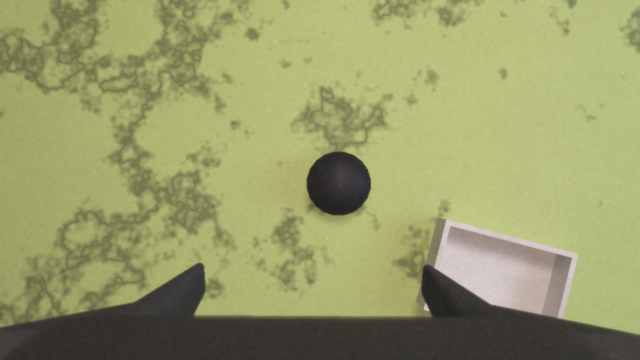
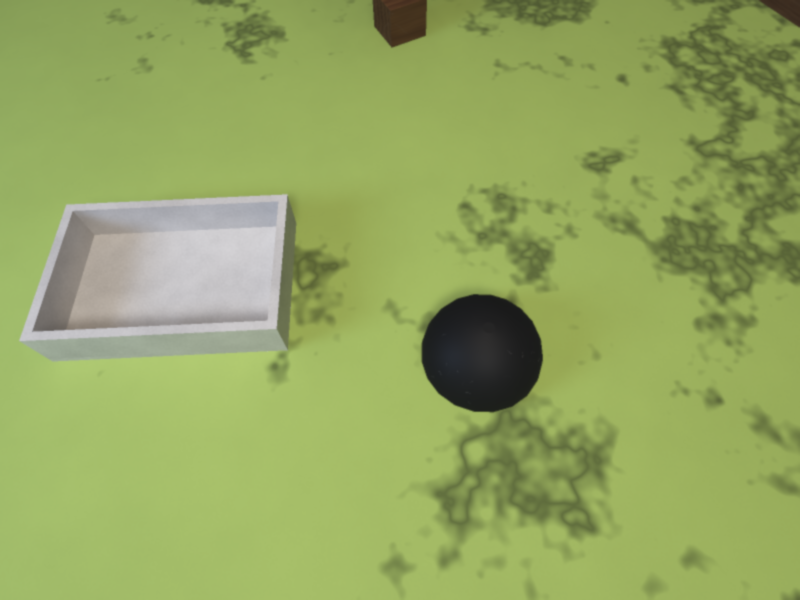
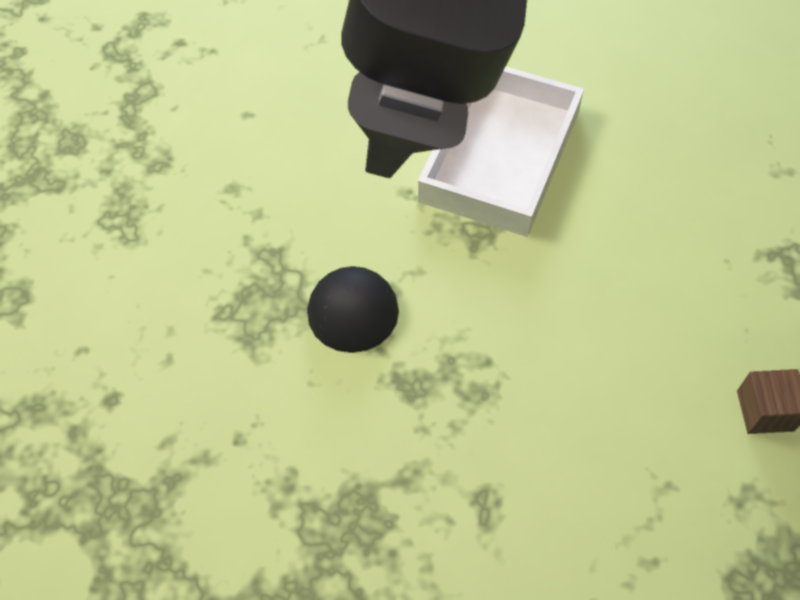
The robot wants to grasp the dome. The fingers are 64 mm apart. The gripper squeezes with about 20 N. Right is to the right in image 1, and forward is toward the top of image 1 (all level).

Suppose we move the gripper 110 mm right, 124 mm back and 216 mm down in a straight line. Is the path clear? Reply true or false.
false
